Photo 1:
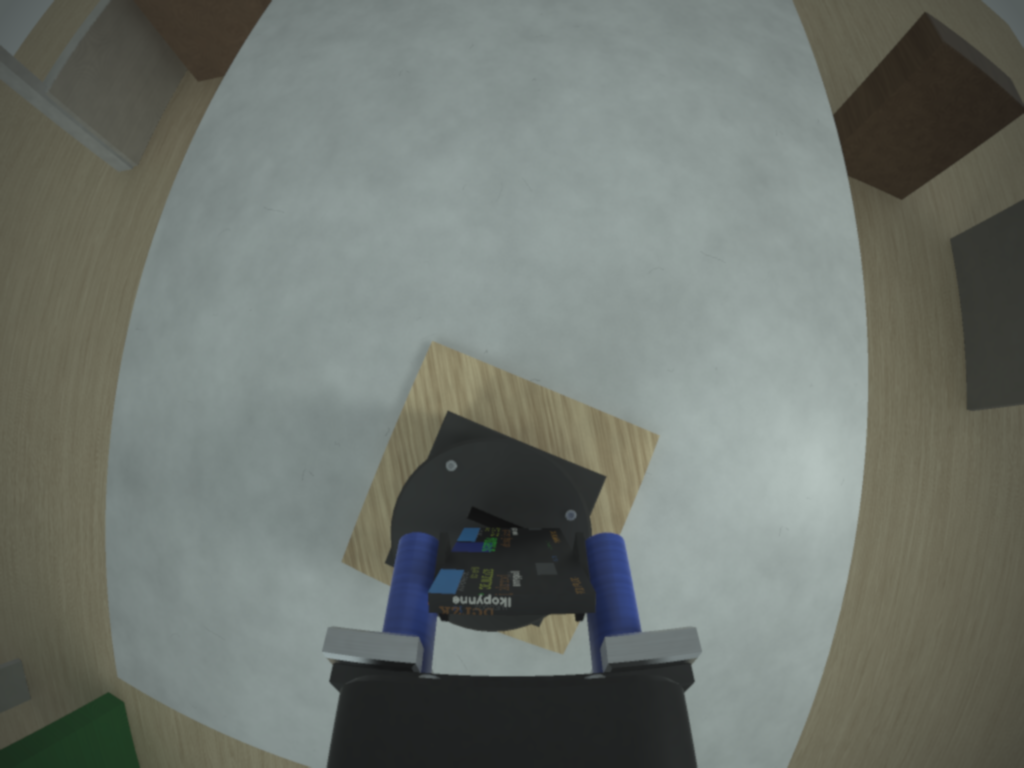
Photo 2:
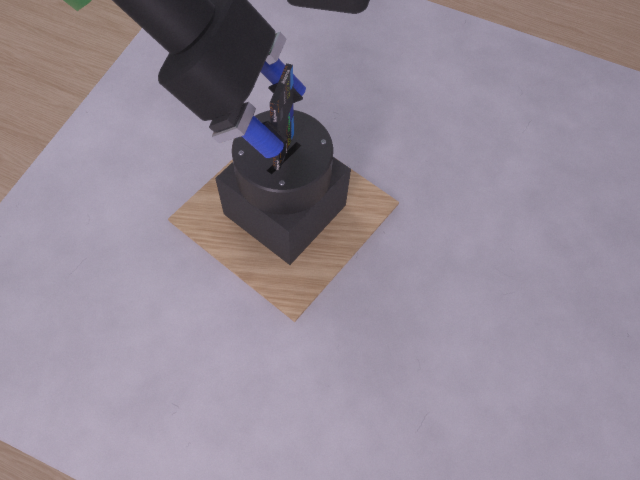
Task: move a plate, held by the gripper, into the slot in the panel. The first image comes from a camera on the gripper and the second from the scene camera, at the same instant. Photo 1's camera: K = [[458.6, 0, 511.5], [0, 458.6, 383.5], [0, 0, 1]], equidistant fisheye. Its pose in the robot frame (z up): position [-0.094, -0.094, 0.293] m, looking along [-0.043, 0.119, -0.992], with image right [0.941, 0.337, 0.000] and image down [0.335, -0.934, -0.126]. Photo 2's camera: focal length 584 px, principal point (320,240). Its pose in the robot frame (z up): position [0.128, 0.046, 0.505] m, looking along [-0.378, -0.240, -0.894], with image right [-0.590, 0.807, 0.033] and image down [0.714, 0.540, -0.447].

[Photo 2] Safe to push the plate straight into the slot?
Not yet. Twist the plate 23° clockwise, as seen from its rear end. Then slide it straight in.
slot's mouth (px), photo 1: (511,530)
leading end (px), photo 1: (512,534)
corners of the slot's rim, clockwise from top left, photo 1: (471,506), (556,540), (551,552), (466,518)
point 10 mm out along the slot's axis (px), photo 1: (511,534)
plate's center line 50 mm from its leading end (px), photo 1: (512,569)
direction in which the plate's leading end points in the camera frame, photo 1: [0.00, 0.13, 0.99]
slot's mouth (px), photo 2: (284,157)
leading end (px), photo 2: (284,151)
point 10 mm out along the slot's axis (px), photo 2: (283,150)
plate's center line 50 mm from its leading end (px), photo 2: (282,110)
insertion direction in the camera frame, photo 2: [-0.03, 0.45, 0.89]
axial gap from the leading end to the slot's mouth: 9 mm
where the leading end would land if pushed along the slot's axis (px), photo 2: (284,157)
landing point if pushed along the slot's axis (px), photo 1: (512,529)
